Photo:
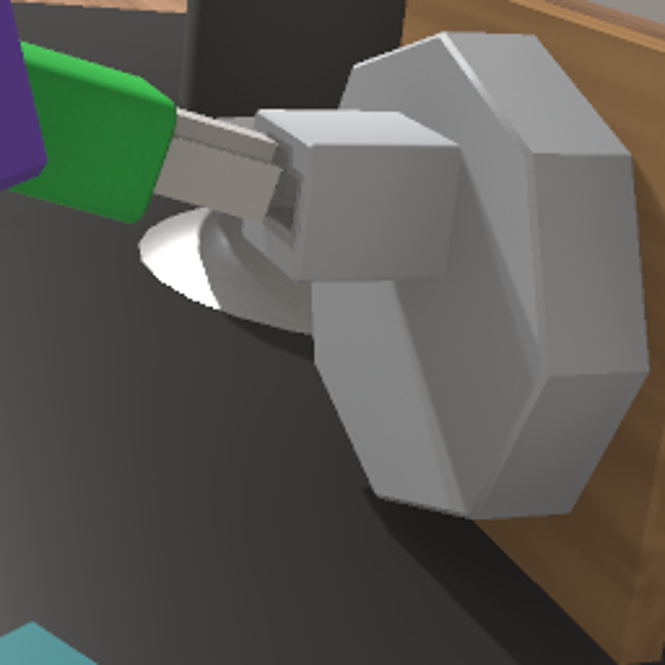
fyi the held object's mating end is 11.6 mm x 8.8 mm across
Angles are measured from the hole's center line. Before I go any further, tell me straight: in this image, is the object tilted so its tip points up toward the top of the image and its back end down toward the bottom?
No

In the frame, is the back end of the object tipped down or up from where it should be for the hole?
up

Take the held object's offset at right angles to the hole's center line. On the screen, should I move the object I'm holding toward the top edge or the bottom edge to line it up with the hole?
bottom

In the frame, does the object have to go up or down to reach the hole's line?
It has to go down in the frame.
